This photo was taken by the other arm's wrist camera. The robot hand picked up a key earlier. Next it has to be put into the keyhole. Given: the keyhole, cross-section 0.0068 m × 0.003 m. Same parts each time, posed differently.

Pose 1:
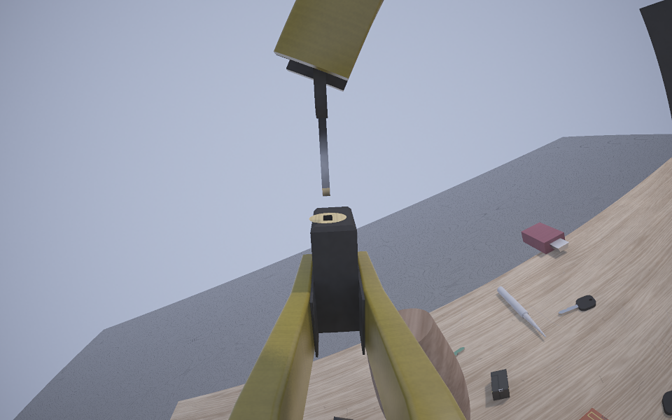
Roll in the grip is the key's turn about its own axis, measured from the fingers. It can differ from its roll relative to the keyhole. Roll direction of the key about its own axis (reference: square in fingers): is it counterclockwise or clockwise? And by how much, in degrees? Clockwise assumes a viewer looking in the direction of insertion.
0°
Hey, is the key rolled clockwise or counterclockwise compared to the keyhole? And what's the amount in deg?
0°
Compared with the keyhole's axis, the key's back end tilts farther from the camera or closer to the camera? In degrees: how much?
0°
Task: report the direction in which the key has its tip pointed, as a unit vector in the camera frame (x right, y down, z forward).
[0.05, 0.97, 0.25]
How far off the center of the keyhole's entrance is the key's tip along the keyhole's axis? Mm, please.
7 mm

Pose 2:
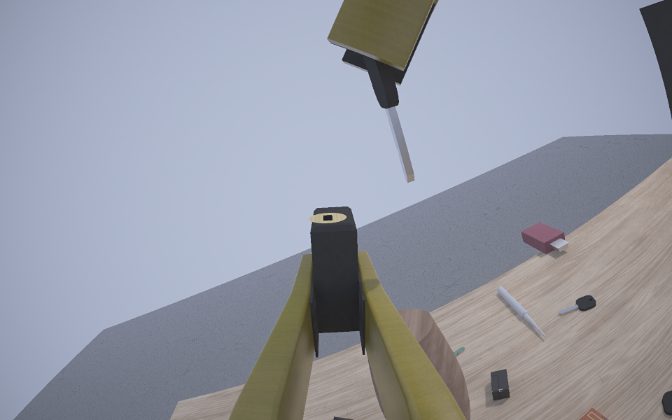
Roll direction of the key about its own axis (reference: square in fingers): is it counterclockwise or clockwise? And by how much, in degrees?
Counterclockwise, 8°
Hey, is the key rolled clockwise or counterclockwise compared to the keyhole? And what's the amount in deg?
Clockwise, 2°
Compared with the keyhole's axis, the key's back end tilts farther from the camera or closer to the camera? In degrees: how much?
Closer, 7°
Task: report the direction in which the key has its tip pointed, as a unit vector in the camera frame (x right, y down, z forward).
[0.31, 0.90, 0.32]
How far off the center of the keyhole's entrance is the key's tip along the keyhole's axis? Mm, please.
11 mm

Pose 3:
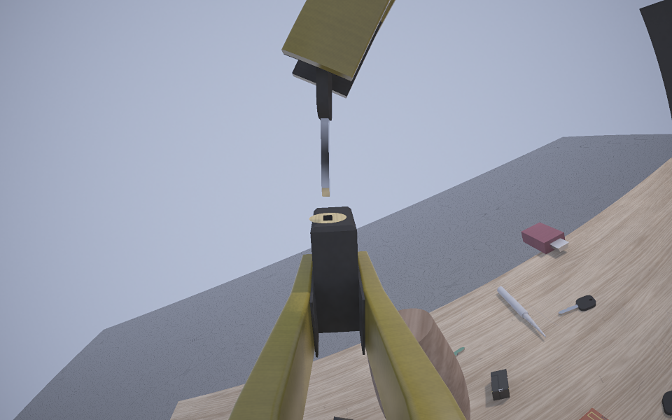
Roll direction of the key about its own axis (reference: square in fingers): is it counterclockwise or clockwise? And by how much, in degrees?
Clockwise, 4°
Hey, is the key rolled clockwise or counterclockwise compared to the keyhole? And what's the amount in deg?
Clockwise, 4°
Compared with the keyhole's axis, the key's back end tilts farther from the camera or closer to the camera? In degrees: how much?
Farther, 5°
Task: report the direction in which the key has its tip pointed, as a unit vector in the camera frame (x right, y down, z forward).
[0.01, 0.99, 0.16]
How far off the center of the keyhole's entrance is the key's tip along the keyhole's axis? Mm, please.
7 mm

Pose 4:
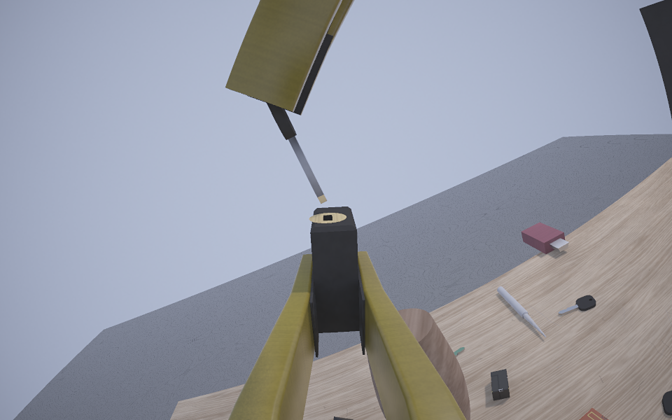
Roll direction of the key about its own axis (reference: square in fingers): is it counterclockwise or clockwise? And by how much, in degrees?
Counterclockwise, 4°
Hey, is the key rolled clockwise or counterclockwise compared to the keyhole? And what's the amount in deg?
Counterclockwise, 4°
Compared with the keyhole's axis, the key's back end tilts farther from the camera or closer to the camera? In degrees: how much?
Closer, 1°
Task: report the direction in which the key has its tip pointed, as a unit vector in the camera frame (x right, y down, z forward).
[0.43, 0.87, 0.26]
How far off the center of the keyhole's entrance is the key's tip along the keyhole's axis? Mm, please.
4 mm

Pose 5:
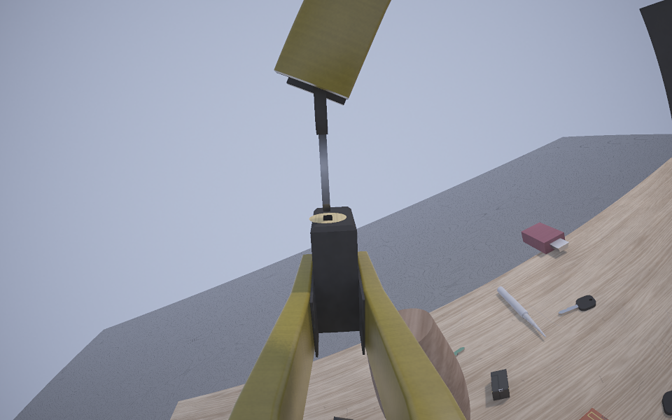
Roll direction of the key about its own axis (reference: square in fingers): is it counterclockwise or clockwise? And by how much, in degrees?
0°
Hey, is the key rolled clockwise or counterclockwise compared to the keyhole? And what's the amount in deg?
0°
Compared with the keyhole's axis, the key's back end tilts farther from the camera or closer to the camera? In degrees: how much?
0°
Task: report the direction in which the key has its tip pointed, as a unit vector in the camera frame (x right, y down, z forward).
[0.05, 0.97, 0.24]
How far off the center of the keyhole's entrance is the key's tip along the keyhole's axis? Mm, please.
2 mm

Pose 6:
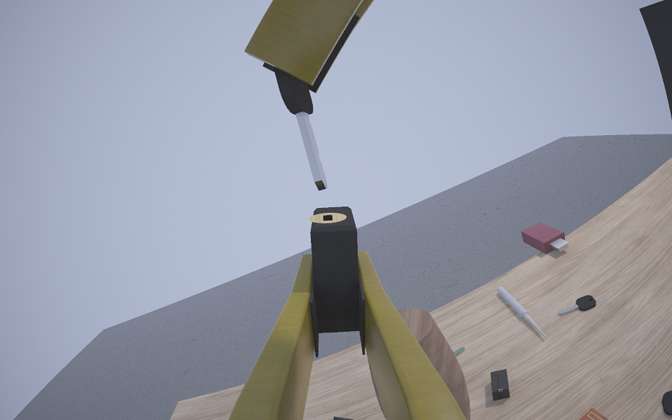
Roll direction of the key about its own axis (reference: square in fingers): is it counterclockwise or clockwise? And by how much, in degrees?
Clockwise, 11°
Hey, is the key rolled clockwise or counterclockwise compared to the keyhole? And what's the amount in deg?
Clockwise, 12°
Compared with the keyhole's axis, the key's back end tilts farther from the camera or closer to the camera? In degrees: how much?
Farther, 8°
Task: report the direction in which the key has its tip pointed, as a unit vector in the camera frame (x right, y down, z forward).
[0.27, 0.96, 0.11]
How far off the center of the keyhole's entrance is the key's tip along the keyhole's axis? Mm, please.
10 mm

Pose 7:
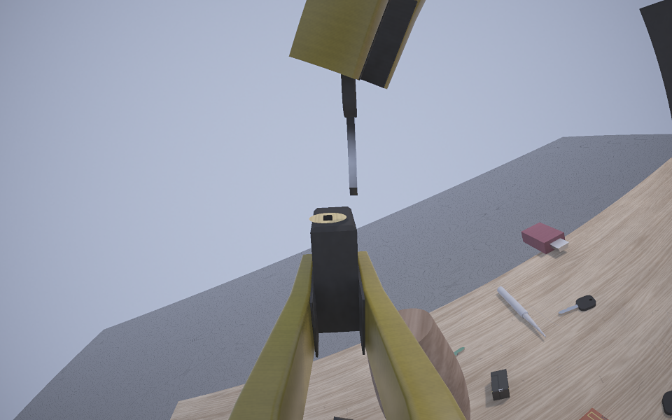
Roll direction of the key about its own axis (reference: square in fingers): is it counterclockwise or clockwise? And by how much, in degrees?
Counterclockwise, 21°
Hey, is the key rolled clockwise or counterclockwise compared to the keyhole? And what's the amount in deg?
Clockwise, 6°
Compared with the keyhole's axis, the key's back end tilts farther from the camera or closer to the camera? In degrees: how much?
0°
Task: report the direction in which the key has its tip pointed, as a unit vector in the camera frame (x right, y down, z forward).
[0.05, 0.97, 0.25]
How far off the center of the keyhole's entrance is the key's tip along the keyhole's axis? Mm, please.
7 mm

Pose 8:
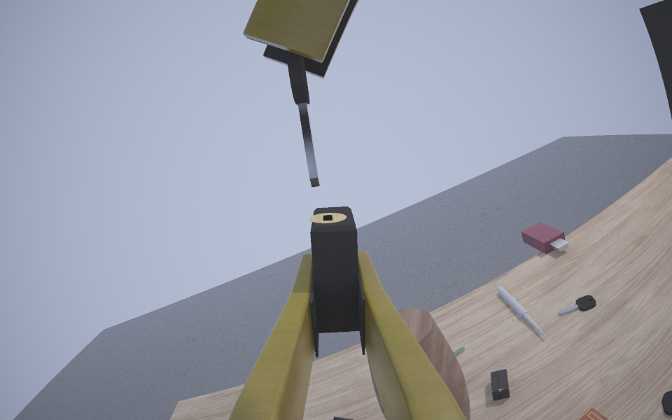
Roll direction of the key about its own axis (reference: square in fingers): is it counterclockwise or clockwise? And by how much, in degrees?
0°
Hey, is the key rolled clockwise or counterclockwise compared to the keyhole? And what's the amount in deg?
0°
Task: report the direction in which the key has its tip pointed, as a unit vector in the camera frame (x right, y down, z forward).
[0.14, 0.96, 0.25]
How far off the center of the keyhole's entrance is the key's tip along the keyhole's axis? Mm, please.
12 mm
